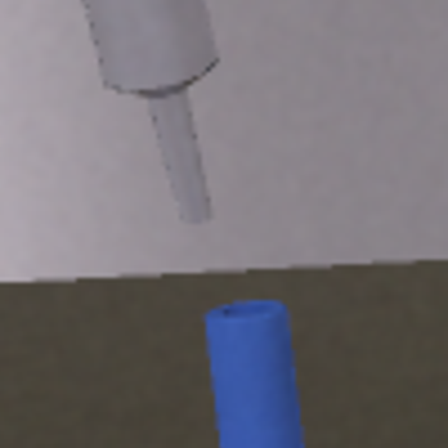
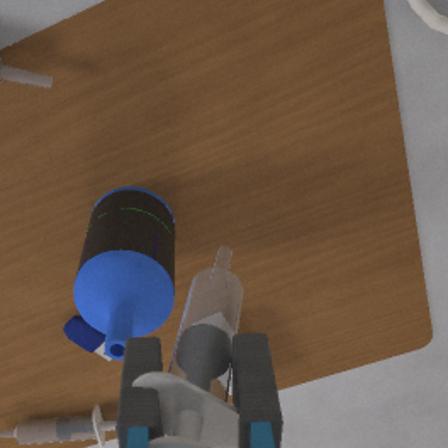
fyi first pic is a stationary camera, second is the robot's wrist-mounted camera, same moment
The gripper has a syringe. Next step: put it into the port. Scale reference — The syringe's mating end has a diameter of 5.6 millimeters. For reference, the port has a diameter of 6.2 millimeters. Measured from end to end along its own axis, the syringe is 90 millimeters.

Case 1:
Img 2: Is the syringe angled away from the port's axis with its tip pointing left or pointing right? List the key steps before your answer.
Tip at [224, 251]
50 mm back along its center line: [204, 350]
If it were straight, that would be at [236, 350]
The difference has a component of 31.3 px left
At about 3.77 px/mm, that's 31.3 / 3.77 = 8.3 mm
Its rear end leans asin(8.3 / 50) = 10° that way, so its tip points right
Final answer: Right
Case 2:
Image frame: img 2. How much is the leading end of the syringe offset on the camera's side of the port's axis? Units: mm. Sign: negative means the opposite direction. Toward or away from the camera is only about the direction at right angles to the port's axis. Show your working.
Img 2: tip at [224, 251], port at [117, 350]
Img 1: tip at [197, 218], port at [245, 309]
Let g be the gap along the axis, d the offset away from img 2's camera, and s the offset to the right in img 2
s ≈ 36.7 mm
In img 2 it looks -36.5 mm out along the axis: 0.65 g + 0.75 d - 0.1 s = -36.5
In img 1 it looks 13.4 mm out along the axis: 0.98 g - 0.15 d + 0.15 s = 13.4
Solving: g = 1.2 mm, d = -44.8 mm
Final answer: 44.8
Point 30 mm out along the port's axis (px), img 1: [218, 77]
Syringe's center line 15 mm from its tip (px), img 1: [172, 118]
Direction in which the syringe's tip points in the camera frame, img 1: [0.13, 0.93, 0.35]
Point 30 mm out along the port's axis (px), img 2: [110, 408]
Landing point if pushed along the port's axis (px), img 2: [224, 250]
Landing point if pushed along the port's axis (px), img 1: [198, 225]
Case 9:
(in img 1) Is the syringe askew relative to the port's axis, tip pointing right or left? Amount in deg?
6° right
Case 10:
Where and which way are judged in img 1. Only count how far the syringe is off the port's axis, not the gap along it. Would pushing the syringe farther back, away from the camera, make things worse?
Yes
